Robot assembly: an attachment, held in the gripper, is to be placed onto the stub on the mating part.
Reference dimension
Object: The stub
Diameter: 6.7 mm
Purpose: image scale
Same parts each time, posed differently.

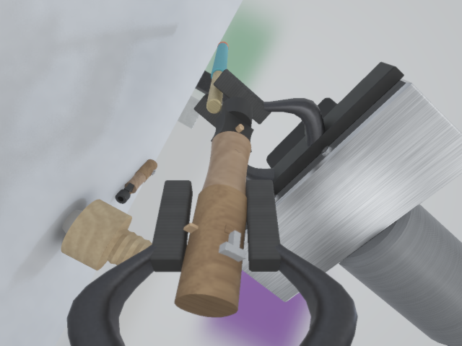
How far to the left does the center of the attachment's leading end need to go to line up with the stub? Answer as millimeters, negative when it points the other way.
9.9
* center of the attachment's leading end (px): [237, 109]
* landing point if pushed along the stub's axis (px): [237, 107]

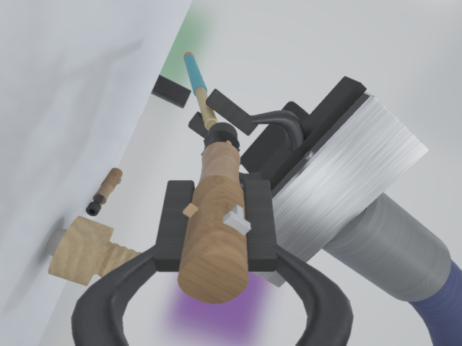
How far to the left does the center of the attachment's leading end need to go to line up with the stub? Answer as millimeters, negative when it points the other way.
3.0
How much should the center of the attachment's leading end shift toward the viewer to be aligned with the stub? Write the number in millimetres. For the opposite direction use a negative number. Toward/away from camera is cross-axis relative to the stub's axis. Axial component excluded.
1.0
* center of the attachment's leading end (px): [222, 135]
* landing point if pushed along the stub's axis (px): [218, 124]

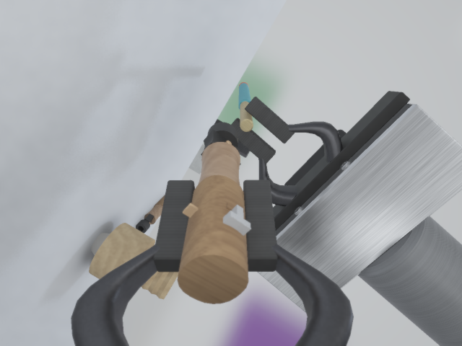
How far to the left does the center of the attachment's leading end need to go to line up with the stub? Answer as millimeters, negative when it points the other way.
-11.2
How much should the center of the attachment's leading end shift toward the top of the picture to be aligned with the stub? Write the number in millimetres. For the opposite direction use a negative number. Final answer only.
0.3
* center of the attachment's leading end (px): [222, 135]
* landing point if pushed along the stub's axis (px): [224, 126]

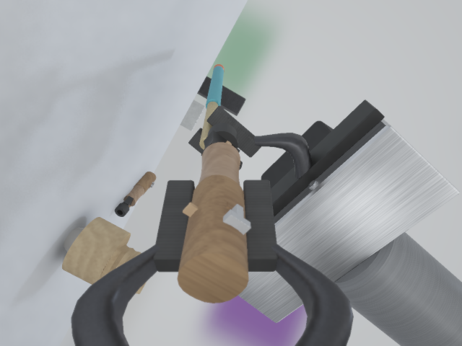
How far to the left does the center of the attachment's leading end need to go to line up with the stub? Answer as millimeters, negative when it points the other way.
6.7
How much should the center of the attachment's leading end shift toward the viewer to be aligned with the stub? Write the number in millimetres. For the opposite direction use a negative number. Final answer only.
-4.8
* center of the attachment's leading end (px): [222, 136]
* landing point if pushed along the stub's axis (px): [222, 136]

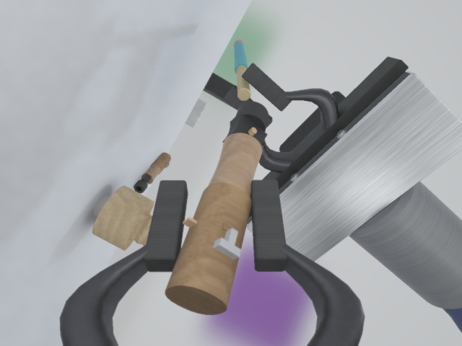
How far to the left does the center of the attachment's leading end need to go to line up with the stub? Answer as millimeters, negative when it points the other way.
2.9
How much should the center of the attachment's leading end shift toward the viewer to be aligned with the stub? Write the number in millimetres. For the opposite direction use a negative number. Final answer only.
0.7
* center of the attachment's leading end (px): [253, 114]
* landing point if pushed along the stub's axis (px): [250, 95]
